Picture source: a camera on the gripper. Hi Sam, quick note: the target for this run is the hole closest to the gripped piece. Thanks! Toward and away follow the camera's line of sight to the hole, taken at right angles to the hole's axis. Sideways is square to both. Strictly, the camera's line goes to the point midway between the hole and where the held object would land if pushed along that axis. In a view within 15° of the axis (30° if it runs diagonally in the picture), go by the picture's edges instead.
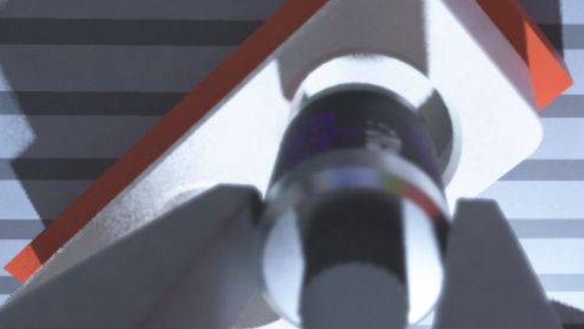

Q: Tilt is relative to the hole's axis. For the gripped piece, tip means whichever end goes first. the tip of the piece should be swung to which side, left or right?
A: right
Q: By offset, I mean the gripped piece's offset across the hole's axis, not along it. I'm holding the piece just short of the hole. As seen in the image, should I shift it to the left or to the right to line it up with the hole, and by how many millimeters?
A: To the right, 1.1 mm
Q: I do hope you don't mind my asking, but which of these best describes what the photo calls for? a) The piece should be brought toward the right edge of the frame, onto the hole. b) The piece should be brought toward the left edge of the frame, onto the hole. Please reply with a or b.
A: a
